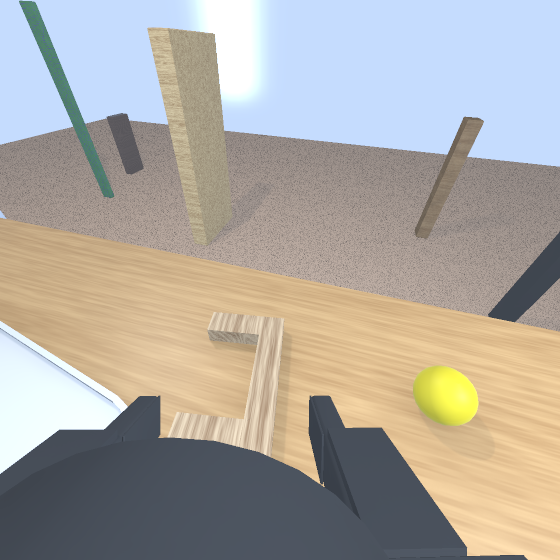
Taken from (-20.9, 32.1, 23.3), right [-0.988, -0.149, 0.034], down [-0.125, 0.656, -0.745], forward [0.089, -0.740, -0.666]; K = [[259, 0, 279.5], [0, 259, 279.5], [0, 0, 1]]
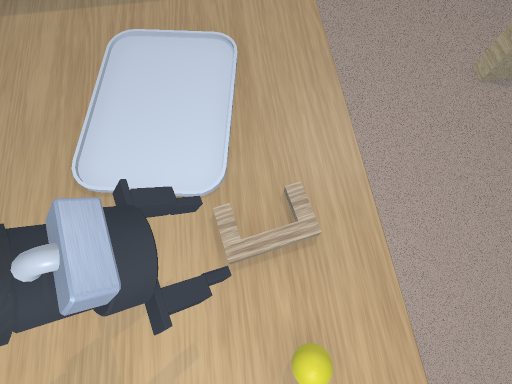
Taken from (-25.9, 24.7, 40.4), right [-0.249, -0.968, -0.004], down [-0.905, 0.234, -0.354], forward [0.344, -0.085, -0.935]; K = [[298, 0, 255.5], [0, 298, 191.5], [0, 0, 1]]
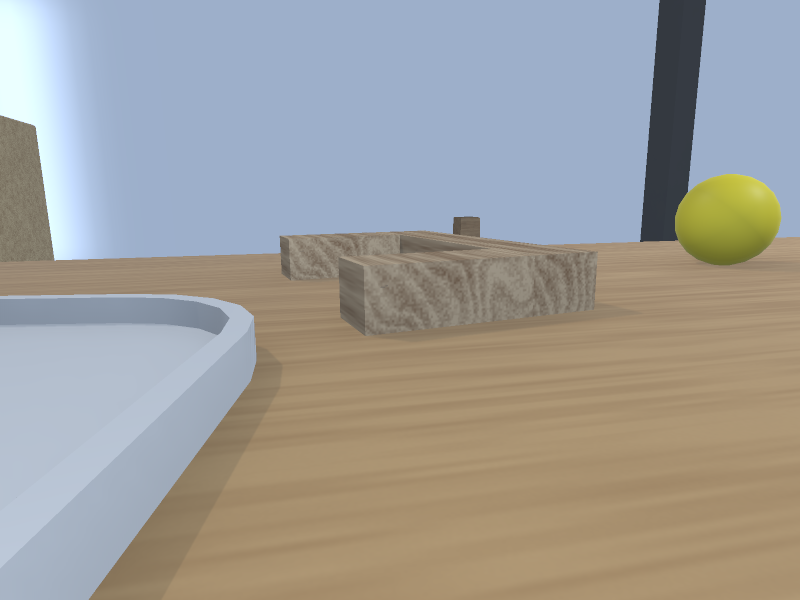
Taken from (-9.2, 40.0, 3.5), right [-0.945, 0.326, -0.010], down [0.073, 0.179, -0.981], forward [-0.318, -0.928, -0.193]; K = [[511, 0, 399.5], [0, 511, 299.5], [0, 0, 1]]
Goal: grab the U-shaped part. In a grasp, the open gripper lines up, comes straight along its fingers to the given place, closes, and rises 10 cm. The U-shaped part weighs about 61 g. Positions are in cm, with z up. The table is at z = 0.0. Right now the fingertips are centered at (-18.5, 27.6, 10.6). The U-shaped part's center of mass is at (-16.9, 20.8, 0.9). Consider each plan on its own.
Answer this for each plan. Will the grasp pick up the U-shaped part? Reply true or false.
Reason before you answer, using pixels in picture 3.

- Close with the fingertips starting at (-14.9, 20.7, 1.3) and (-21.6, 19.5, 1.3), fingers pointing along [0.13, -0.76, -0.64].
Open fingertips: (378, 255) and (512, 246)
Their height above the table: 1.3 cm
Way in: clear.
The fingers overlap it by 1.9 cm from their tips.
Width at the pads: 2.5 cm
Once gripped, the pads press on it head-on.
Weight: about 61 g
Center of mass: (425, 263)
The pads can hold that.
Answer: true

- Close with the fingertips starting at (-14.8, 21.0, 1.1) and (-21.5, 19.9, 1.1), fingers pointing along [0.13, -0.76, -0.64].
Open fingertips: (377, 263) and (513, 253)
Their height above the table: 1.1 cm
Way in: clear.
The fingers overlap it by 2.3 cm from their tips.
Width at the pads: 2.6 cm
Once gripped, the pads press on it head-on.
Weight: about 61 g
Center of mass: (425, 263)
The pads can hold that.
Answer: true

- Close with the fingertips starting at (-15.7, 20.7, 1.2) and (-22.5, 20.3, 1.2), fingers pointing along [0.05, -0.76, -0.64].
Open fingertips: (398, 258) and (537, 250)
Their height above the table: 1.2 cm
Way in: clear.
The fingers overlap it by 2.1 cm from their tips.
Width at the pads: 2.4 cm
Once gripped, the pads press on it head-on.
Weight: about 61 g
Center of mass: (425, 263)
The pads can hold that.
Answer: true

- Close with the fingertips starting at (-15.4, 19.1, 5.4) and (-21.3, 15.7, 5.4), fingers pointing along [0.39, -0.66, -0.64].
Open fingertips: (377, 152) and (468, 160)
Their height above the table: 5.4 cm
Way in: clear.
Between the pads: nothing. They close 3.7 cm to the side of it.
Answer: false

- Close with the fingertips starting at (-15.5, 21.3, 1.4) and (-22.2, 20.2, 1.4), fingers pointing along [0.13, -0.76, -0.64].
Open fingertips: (397, 255) and (530, 246)
Their height above the table: 1.4 cm
Way in: clear.
The fingers overlap it by 1.8 cm from their tips.
Width at the pads: 2.5 cm
Once gripped, the pads press on it head-on.
Weight: about 61 g
Center of mass: (425, 263)
The pads can hold that.
Answer: true

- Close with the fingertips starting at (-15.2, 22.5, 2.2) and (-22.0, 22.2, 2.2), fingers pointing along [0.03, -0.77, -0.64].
Open fingertips: (399, 237) and (555, 231)
Their height above the table: 2.2 cm
Way in: clear.
The fingers overlap it by 0.6 cm from their tips.
Width at the pads: 2.3 cm
Once gripped, the pads press on it head-on.
Weight: about 61 g
Center of mass: (425, 263)
The pads can hold that.
Answer: true
